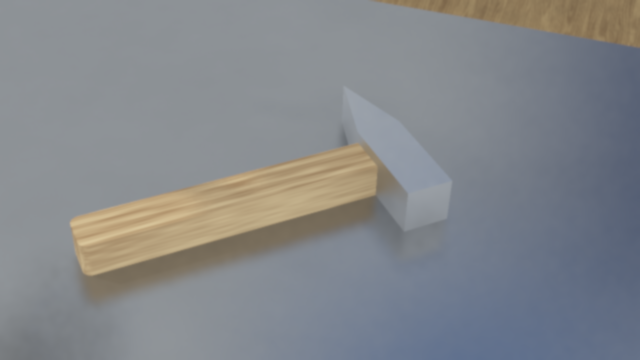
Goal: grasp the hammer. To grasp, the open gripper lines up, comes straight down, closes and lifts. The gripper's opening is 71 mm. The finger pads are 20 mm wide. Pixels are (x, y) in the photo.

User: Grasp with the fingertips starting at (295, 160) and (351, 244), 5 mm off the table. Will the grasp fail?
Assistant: No
